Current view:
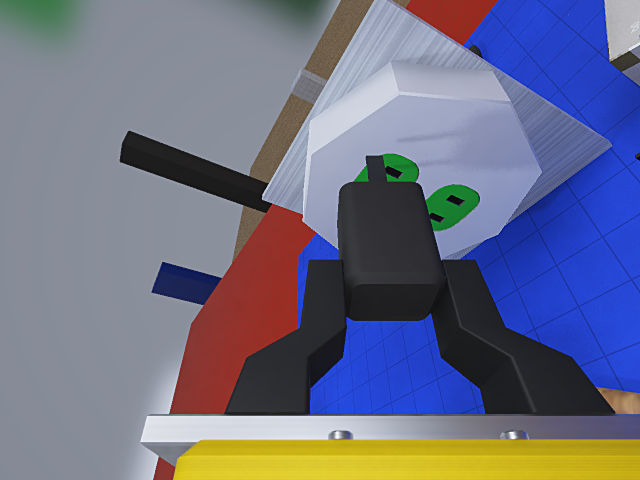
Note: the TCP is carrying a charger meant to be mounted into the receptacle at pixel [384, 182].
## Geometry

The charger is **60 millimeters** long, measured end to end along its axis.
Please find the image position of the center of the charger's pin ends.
(372, 169)
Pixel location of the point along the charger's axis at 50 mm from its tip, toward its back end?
(387, 276)
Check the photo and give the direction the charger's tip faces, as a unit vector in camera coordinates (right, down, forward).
[0.00, -0.77, 0.64]
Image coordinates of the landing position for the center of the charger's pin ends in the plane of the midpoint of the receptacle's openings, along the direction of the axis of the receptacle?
(370, 158)
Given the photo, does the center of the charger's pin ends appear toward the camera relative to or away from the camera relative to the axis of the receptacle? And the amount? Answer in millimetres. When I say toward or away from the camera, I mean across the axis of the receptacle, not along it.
Toward, 14 mm
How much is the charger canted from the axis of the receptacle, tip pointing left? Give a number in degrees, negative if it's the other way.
0
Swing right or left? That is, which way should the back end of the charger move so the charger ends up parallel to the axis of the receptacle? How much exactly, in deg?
0°
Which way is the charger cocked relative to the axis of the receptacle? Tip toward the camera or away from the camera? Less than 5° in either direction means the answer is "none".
none
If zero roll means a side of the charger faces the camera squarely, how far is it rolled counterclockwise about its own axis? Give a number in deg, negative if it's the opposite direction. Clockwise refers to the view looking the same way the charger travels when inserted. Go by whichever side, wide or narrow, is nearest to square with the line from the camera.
-13
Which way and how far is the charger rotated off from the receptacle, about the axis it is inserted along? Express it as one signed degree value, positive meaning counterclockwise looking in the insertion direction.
+28°
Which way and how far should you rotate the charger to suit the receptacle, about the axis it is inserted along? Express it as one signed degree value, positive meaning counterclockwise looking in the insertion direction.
-28°
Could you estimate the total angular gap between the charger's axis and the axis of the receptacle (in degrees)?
0°
